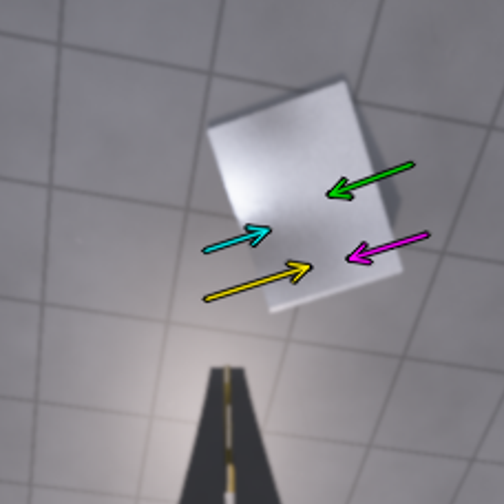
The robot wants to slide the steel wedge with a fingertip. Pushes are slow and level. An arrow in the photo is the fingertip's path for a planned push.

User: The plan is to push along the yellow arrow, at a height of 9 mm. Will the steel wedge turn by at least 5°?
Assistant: Yes.
